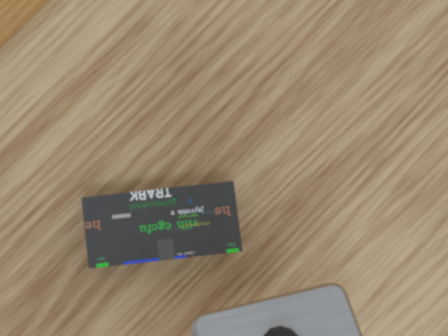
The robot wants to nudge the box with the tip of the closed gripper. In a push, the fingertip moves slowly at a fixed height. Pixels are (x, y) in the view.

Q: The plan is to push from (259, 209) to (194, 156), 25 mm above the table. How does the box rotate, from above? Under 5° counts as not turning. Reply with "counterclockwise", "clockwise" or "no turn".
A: counterclockwise
